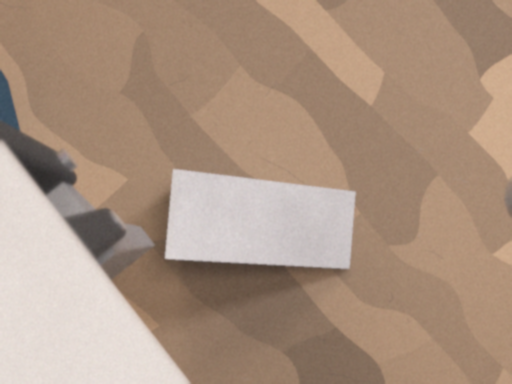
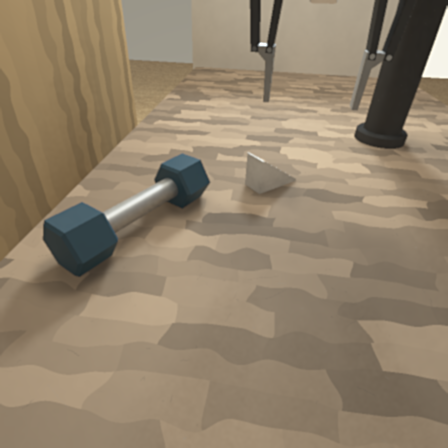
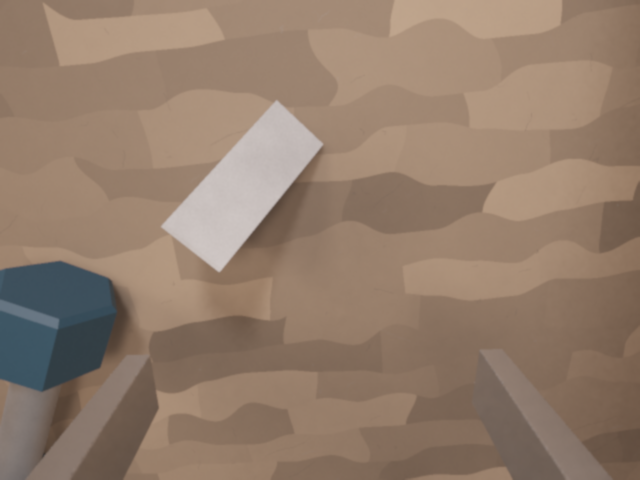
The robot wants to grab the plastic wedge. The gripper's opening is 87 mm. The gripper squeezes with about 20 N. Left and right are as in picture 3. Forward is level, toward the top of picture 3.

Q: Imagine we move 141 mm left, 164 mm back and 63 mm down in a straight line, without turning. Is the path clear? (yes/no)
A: yes
